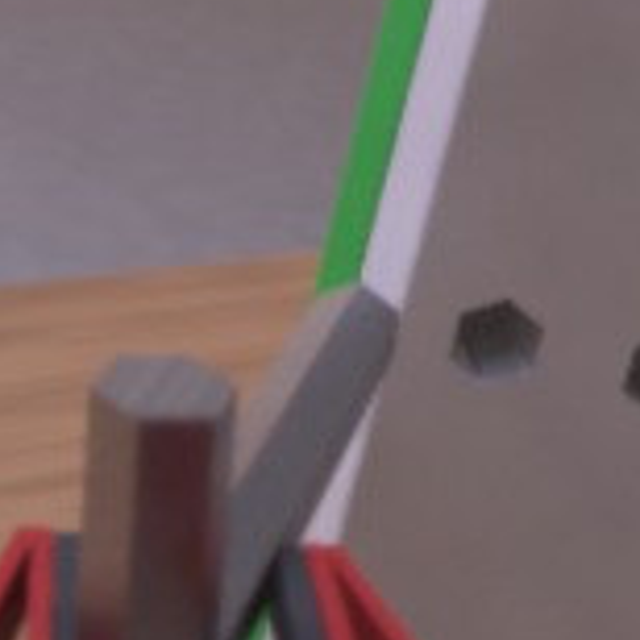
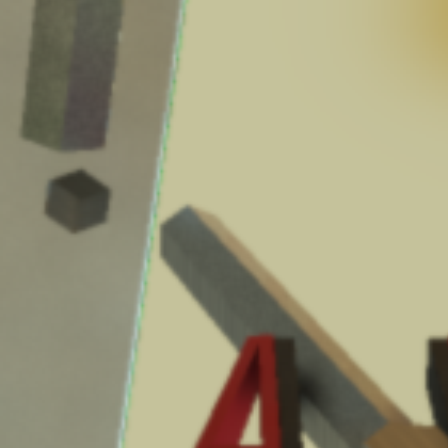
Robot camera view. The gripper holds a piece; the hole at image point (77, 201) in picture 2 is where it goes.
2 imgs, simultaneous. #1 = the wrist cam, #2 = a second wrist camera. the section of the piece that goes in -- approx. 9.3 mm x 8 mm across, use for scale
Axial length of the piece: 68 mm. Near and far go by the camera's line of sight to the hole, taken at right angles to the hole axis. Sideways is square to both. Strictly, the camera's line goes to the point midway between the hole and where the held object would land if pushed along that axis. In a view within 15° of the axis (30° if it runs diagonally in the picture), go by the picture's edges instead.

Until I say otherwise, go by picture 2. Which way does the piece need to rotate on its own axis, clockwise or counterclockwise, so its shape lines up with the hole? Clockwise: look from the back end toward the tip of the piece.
clockwise
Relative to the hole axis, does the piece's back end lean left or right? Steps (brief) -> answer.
Tip at (186, 234)
50 mm back along its center line: (350, 420)
If it were straight, that would be at (175, 447)
The difference has a component of 172.3 px right
At about 9.54 px/mm, that's 172.3 / 9.54 = 18.1 mm
Its back end leans asin(18.1 / 50) = 21° that way, so its tip points left
Final answer: right
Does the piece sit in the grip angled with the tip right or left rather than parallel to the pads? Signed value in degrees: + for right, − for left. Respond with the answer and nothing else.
-22
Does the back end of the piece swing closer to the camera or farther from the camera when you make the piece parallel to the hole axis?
farther
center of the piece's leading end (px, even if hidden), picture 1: (357, 322)
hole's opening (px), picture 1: (496, 343)
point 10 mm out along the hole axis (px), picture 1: (521, 387)
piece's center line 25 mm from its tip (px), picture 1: (293, 434)
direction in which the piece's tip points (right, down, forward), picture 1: [0.40, -0.24, 0.88]
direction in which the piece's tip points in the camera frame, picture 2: [-0.37, -0.31, 0.88]
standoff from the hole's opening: 3.9 mm
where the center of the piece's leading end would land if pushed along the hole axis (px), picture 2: (187, 222)
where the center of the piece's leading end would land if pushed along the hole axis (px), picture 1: (351, 306)
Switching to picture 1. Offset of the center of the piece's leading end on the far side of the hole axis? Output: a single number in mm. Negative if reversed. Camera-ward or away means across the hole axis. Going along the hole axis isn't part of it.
-10.0
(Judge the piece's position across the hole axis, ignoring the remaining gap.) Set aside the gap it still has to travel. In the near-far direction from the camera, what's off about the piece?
It's too near the camera.
